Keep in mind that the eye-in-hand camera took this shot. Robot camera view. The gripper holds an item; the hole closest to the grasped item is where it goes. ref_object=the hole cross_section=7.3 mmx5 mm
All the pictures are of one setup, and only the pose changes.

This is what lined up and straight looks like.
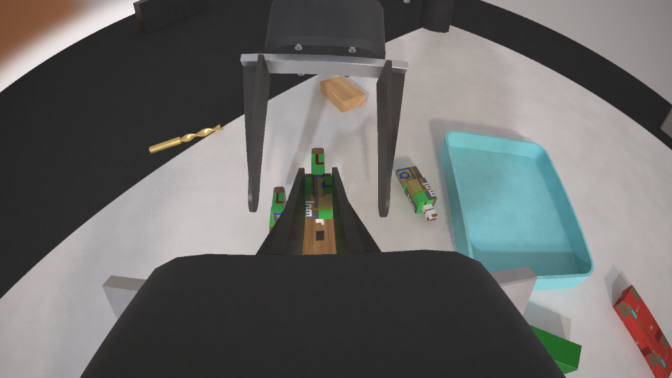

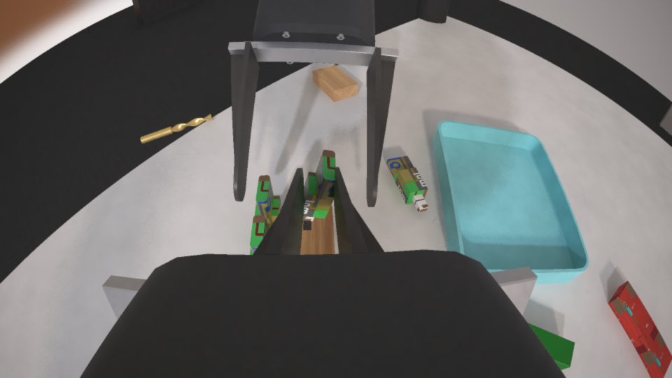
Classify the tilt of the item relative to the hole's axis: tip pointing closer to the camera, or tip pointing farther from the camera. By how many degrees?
5° farther
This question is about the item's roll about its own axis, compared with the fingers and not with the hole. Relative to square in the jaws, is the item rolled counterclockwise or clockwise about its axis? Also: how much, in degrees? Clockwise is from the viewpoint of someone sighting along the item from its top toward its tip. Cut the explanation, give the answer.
0°
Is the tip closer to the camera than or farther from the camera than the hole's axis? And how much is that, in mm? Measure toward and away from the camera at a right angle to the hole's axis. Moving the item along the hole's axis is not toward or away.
1.0 mm closer
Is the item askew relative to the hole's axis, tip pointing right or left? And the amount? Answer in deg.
13° left
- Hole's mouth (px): (307, 225)
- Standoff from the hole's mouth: 11.4 mm

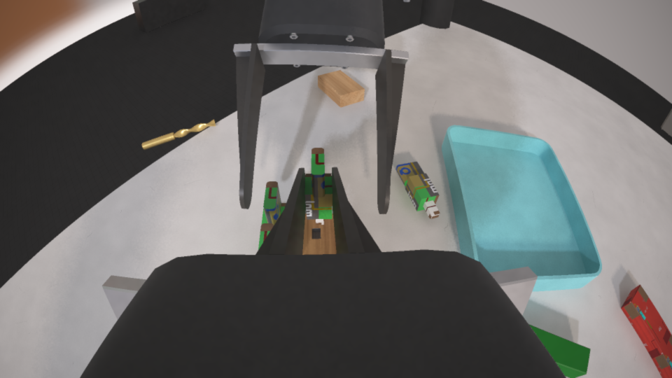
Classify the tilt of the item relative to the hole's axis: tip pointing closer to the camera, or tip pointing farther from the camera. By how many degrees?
0°
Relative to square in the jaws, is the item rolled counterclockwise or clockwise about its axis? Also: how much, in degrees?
0°
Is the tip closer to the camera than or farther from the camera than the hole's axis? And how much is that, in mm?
4.5 mm farther
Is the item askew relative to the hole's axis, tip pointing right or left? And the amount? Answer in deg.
0°
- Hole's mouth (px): (316, 233)
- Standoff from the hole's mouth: 7.4 mm

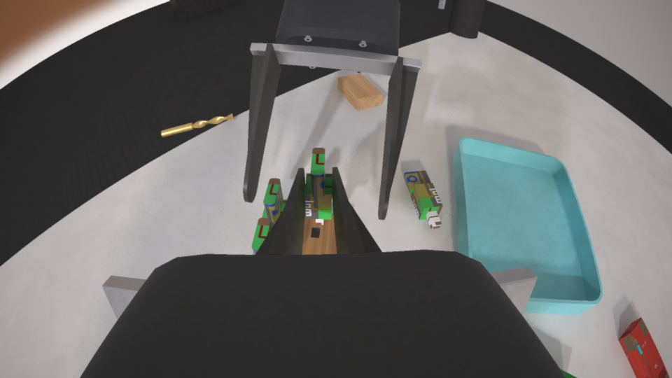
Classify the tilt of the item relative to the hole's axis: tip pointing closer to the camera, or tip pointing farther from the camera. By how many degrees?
0°
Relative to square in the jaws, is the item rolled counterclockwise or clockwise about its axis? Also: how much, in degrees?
3° clockwise
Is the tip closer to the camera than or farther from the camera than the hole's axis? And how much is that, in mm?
1.5 mm farther
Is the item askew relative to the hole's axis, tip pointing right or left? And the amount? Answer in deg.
0°
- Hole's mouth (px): (315, 232)
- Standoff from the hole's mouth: 10.9 mm
